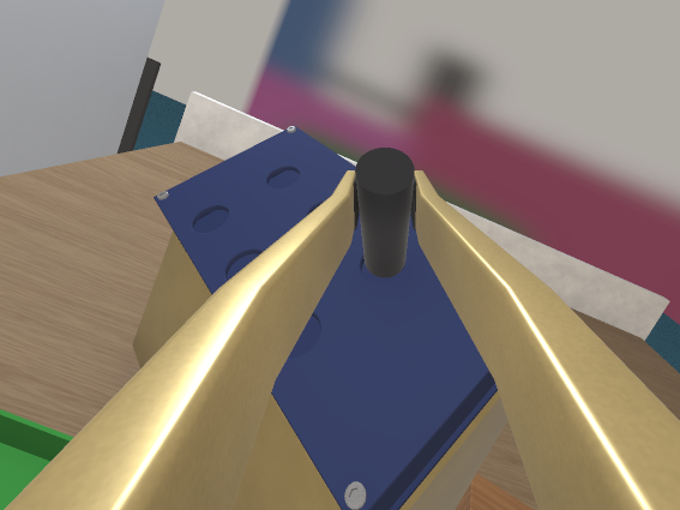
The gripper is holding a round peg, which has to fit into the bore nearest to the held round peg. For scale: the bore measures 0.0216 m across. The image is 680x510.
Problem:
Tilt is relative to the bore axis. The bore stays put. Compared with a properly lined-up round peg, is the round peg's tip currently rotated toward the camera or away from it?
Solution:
The tip is rotated 15° away from the camera.
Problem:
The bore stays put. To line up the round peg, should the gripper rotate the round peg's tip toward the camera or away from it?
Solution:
Rotate the tip 15° toward the camera.
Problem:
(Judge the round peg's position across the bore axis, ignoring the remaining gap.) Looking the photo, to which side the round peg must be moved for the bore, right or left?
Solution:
Left
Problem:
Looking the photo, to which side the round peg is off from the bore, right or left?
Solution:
Right
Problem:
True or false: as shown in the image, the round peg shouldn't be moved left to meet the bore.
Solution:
False
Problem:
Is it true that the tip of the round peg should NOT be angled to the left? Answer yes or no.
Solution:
yes
